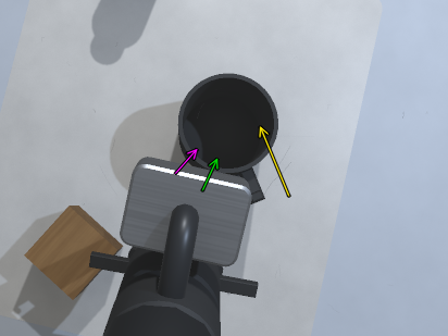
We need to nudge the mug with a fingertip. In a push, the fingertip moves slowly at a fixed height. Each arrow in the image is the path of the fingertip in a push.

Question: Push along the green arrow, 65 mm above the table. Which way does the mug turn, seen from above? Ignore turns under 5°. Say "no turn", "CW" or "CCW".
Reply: no turn
